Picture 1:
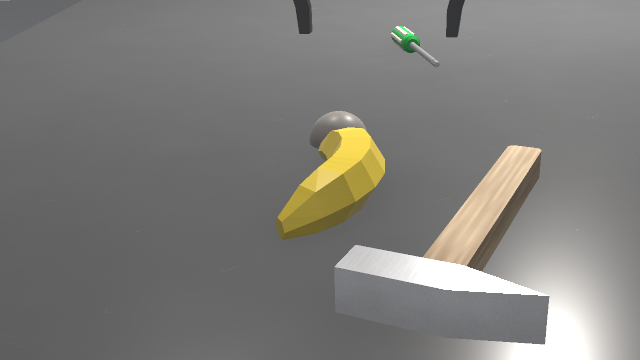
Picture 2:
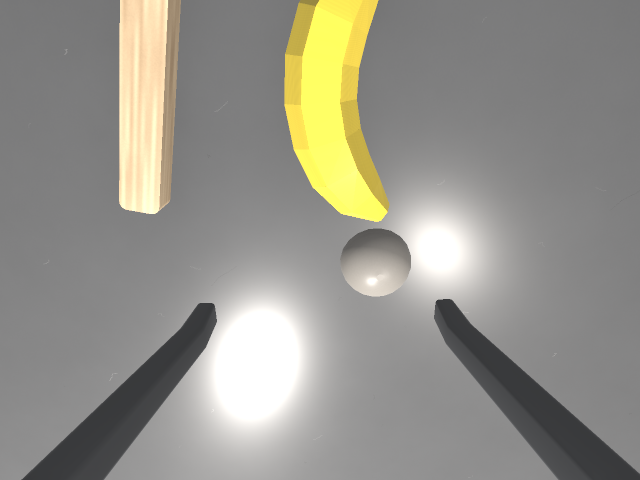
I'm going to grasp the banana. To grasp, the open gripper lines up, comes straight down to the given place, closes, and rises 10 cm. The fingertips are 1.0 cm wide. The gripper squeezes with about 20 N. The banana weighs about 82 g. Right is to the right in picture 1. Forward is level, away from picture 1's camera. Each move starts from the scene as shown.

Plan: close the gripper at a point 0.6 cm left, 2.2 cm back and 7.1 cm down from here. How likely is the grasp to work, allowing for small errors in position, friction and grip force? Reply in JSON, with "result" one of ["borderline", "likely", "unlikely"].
{"result": "borderline"}

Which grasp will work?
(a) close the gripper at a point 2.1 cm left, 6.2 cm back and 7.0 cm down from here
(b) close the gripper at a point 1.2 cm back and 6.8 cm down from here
(a)

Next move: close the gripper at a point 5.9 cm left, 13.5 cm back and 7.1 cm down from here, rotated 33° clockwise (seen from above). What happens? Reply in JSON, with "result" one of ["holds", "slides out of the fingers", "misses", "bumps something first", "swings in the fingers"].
{"result": "slides out of the fingers"}
